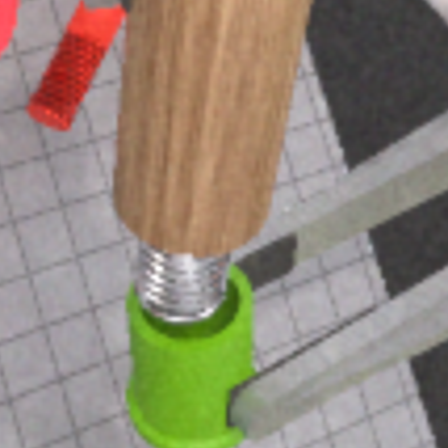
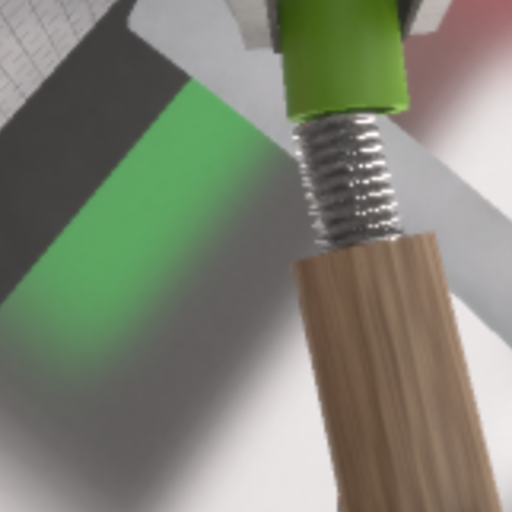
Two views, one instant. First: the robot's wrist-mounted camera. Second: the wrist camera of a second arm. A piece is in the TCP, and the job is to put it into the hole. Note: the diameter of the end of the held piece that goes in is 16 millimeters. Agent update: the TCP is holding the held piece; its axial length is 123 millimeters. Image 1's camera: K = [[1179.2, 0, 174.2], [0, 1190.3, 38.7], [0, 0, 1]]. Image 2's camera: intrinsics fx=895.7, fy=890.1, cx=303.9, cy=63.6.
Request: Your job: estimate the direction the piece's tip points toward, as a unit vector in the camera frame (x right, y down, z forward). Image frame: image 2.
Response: [-0.21, -0.95, 0.25]
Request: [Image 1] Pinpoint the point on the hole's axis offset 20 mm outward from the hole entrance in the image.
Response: [186, 215]
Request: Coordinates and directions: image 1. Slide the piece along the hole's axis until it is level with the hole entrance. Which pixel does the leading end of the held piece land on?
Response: [178, 291]
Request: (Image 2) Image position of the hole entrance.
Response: [348, 114]
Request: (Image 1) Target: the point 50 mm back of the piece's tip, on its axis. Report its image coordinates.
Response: [210, 61]
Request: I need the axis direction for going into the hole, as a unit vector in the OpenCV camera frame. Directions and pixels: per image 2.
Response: [-0.10, -0.98, 0.18]
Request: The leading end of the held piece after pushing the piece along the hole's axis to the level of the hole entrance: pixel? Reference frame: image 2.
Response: [333, 115]
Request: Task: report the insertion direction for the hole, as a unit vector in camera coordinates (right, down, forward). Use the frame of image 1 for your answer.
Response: [0.04, 0.80, 0.60]
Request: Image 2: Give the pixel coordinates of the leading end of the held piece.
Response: [334, 121]
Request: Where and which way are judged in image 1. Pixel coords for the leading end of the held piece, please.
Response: [178, 287]
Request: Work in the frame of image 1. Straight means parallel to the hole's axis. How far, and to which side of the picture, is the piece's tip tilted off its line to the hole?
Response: 7.1° to the left
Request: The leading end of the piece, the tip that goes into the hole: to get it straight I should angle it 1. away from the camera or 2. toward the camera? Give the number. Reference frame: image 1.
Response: 2
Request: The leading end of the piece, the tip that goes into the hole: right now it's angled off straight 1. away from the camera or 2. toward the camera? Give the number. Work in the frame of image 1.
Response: 1
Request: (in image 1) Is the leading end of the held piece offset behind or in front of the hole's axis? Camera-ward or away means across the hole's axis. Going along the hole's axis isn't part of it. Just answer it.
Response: behind
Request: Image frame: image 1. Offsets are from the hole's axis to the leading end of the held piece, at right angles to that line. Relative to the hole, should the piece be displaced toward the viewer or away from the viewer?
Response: Toward the viewer
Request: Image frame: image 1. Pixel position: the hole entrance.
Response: [189, 299]
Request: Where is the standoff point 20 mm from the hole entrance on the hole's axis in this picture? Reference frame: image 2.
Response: [361, 227]
